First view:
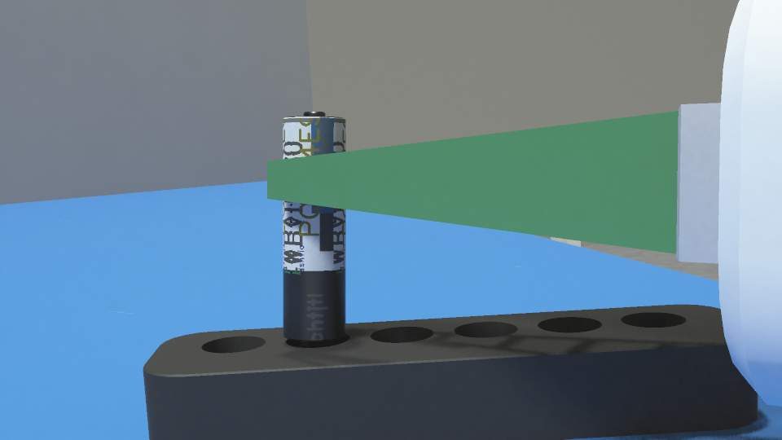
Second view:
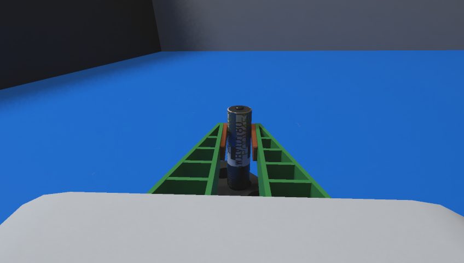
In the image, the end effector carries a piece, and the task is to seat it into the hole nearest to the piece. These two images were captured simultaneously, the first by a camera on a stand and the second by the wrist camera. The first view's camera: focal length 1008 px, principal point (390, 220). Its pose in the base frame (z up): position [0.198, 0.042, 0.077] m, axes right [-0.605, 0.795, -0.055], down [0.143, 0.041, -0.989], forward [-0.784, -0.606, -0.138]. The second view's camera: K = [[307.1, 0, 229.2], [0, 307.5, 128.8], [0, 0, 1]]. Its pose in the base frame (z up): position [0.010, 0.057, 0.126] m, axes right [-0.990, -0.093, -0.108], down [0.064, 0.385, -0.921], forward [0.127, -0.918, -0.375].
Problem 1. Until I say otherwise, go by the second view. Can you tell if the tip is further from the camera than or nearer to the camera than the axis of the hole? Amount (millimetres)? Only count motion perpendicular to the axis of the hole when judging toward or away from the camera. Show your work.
The second view: tip at (238, 183), hole at (240, 184)
The first view: tip at (314, 336), hole at (318, 339)
Let g be the gap along the axis, d the offset away from the second view's camera, and s the offset to the right in the second view
s ≈ -1.2 mm
In the second view it looks 0.8 mm out along the axis: 0.85 g + 0.53 d = 0.8
In the first view it looks -0.8 mm across the axis (right is positive): -0.82 d + 0.58 s = -0.8
Solving: g = 0.9 mm, d = 0.1 mm
Final answer: further, 0.1 mm
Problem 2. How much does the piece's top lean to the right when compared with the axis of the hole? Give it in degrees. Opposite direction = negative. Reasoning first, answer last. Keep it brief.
Tip at (238, 183)
50 mm back along its center line: (239, 108)
If it were straight, that would be at (229, 109)
The difference has a component of 9.7 px to the right
At about 1.73 px/mm, that's 9.7 / 1.73 = 5.6 mm
Its top leans asin(5.6 / 50) = 6° that way, so its tip points to the left
Final answer: 6
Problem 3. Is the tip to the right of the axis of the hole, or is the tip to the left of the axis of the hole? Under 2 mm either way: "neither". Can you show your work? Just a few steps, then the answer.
Tip at (238, 183), hole at (240, 184)
Gap along the axis ≈ 0.9 mm
Pushed straight in, it lands at (238, 184)
Its miss has a component of 1.8 px to the left
Scale that way ≈ 1.56 px/mm
Offset = 1.8 / 1.56 = 1.2 mm
Final answer: neither
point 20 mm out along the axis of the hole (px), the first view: (312, 253)
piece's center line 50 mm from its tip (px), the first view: (314, 117)
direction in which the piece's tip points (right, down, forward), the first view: [0.00, 1.00, 0.04]
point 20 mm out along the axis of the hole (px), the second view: (237, 156)
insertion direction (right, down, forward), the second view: [0.11, 0.92, 0.37]
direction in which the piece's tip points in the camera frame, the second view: [0.00, 0.93, 0.38]
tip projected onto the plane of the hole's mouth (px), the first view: (314, 340)
